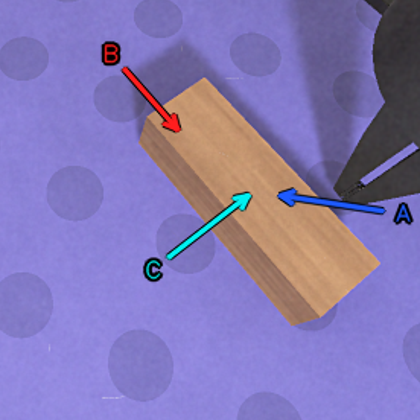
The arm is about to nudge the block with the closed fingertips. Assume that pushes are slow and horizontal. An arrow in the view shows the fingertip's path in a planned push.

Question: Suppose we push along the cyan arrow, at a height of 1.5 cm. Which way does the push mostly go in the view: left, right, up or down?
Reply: right

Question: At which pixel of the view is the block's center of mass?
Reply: [246, 196]

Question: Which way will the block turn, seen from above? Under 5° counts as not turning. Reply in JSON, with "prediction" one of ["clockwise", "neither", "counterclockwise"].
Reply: {"prediction": "neither"}
